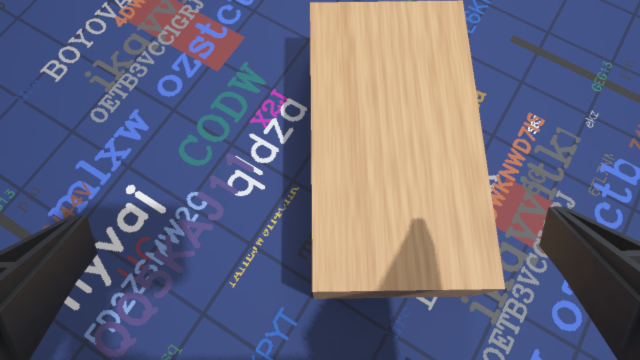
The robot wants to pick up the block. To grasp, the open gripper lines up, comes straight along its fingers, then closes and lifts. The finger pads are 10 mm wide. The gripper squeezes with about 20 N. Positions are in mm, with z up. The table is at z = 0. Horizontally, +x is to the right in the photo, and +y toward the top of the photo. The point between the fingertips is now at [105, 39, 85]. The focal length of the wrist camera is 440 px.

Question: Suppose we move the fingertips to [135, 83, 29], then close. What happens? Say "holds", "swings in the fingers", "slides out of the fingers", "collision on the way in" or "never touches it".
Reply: holds

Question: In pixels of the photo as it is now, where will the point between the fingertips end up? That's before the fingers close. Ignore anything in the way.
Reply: [399, 149]

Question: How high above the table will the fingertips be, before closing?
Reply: 29 mm

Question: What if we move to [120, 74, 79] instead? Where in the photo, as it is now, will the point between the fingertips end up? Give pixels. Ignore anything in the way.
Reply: [374, 107]

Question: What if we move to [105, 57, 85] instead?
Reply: [318, 158]
